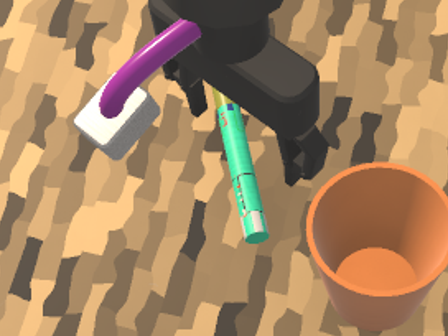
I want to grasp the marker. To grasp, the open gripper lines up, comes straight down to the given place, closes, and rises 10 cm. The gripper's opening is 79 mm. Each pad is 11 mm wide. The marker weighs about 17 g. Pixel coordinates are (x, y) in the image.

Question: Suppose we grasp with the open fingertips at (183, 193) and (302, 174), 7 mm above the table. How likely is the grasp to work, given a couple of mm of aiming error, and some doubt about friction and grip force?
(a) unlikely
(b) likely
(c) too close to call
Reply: b
